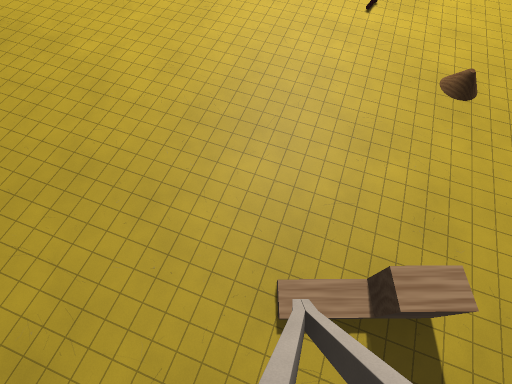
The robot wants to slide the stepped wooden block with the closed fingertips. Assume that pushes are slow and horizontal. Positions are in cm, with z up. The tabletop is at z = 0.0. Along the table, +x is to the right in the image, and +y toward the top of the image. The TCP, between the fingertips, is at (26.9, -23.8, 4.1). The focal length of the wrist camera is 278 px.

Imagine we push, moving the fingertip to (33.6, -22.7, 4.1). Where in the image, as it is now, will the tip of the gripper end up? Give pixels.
(408, 289)

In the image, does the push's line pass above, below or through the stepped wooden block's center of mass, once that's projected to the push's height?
Through it

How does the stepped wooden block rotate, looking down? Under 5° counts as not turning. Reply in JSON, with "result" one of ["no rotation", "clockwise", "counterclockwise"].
{"result": "no rotation"}

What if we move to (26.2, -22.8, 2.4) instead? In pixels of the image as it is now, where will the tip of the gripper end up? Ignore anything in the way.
(284, 295)

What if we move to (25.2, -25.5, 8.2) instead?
(277, 341)
